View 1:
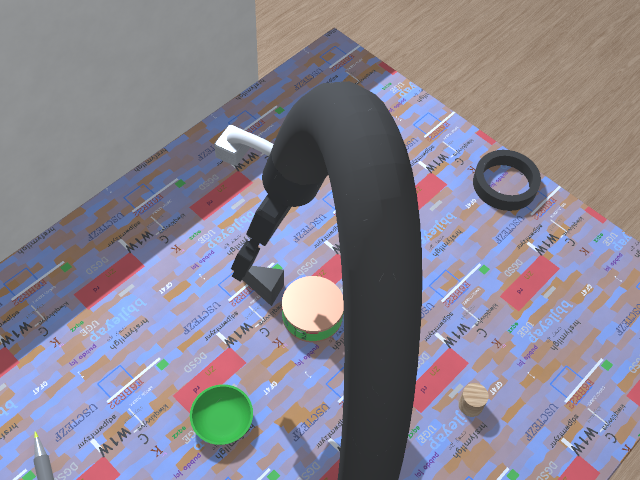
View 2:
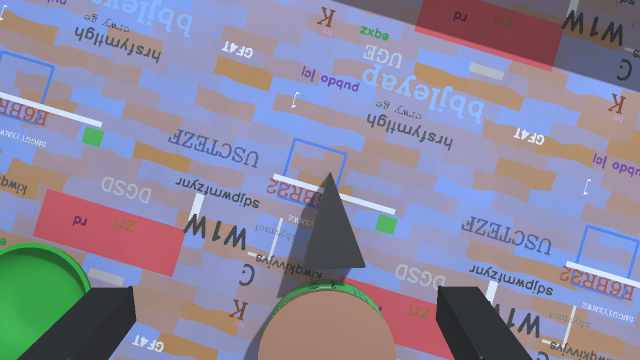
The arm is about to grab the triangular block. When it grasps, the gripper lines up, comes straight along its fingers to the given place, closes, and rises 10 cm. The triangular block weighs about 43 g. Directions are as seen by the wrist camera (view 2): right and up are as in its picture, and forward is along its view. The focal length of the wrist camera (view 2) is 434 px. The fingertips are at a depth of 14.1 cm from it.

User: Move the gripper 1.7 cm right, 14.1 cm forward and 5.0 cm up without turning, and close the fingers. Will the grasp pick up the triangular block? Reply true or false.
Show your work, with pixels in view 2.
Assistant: Open fingertips: (253, 164) and (404, 164)
Their height above the table: 2.0 cm
Way in: clear.
The fingers overlap it by 2.4 cm from their tips.
Width at the pads: 0.4 cm
Once gripped, the pads press on it about 20° from head-on.
Weight: about 43 g
Center of mass: (331, 232)
The pads can hold that.
Answer: true
